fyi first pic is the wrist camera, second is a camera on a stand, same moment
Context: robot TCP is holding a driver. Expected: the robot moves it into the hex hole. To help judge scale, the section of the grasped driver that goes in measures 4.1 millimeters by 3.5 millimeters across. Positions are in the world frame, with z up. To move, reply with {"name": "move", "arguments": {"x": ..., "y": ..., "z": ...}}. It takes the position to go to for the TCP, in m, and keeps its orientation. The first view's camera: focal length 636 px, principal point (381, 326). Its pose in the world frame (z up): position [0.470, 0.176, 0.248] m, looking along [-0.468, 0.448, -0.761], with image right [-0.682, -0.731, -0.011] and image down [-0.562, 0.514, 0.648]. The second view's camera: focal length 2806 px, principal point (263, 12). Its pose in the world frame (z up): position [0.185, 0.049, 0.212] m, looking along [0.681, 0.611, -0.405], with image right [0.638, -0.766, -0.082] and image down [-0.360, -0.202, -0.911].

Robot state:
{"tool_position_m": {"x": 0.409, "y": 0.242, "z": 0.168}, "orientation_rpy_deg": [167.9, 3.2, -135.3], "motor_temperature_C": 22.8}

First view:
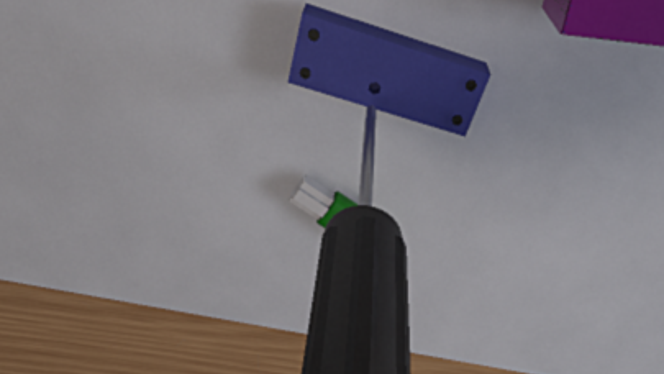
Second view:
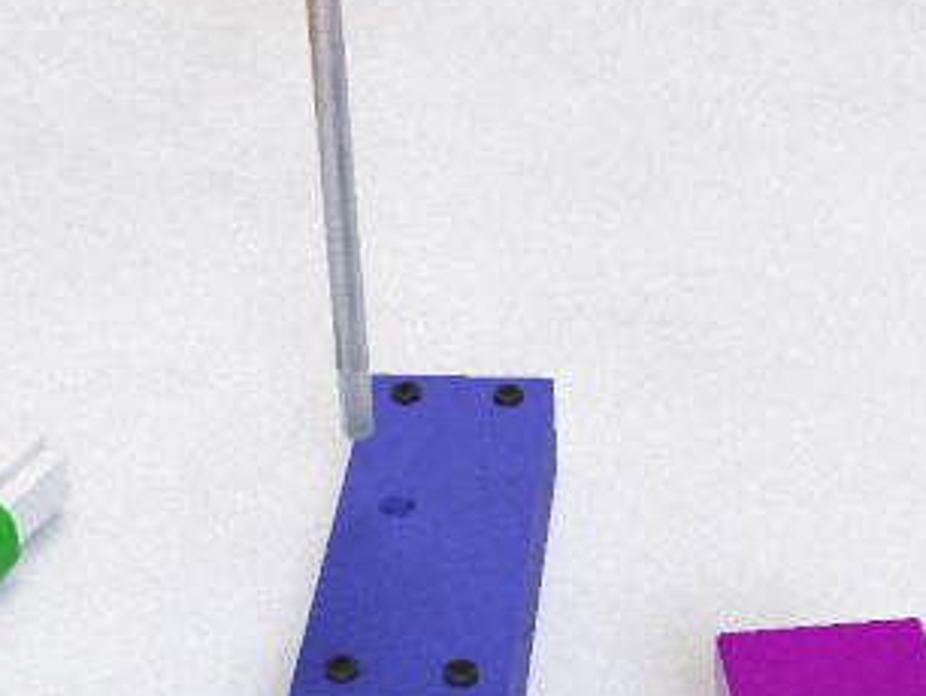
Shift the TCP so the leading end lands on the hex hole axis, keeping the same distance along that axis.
{"name": "move", "arguments": {"x": 0.411, "y": 0.239, "z": 0.168}}
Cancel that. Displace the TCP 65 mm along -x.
{"name": "move", "arguments": {"x": 0.344, "y": 0.242, "z": 0.168}}
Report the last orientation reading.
[167.9, 3.2, -135.3]
